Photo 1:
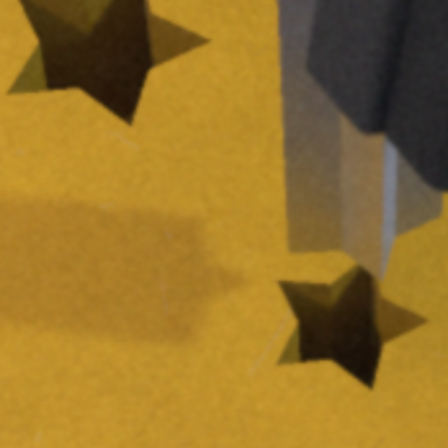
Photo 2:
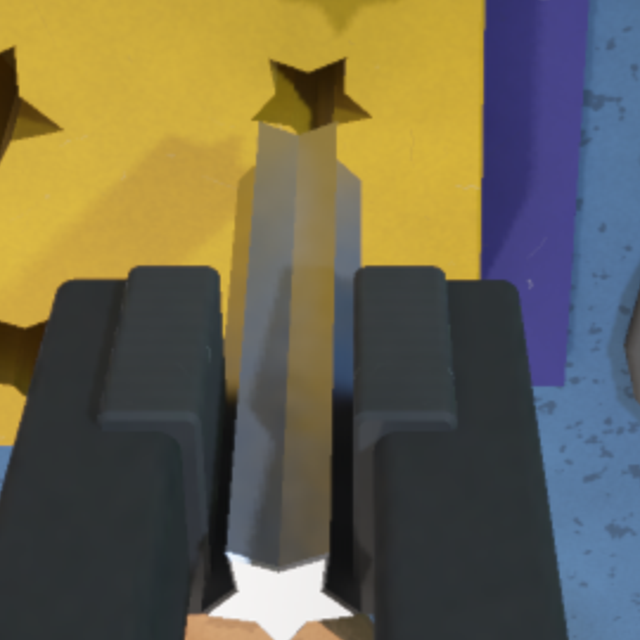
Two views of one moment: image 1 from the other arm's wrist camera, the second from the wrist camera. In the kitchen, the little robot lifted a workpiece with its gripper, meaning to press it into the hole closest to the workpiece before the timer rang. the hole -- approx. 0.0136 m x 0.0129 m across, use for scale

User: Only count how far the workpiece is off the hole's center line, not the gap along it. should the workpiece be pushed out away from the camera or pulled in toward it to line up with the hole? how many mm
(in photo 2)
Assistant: pushed out away from the camera, 2 mm
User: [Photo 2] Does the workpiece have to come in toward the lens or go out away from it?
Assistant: out
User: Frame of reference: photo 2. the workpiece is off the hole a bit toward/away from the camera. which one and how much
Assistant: toward, 2 mm
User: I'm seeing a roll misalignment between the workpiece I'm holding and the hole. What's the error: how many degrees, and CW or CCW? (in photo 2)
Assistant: 2.1° CW
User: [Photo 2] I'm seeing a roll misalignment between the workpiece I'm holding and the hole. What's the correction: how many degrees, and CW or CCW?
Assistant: 2.1° CCW
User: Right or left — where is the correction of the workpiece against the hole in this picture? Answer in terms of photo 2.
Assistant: Right
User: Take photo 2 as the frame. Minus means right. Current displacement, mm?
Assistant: 1 mm
